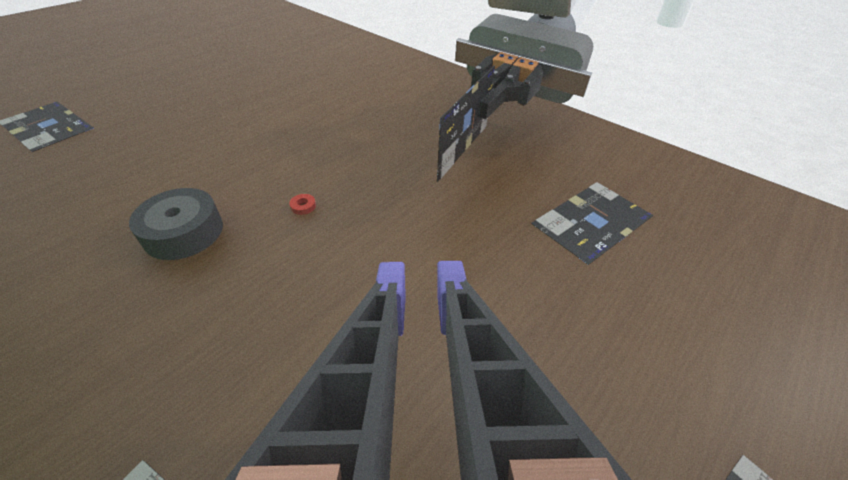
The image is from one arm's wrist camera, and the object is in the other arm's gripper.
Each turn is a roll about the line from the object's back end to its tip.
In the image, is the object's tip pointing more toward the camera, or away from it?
Toward
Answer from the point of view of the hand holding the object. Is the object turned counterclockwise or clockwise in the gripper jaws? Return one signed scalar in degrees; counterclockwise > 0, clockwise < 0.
0
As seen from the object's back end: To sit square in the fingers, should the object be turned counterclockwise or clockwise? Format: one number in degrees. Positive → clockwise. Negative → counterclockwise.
0
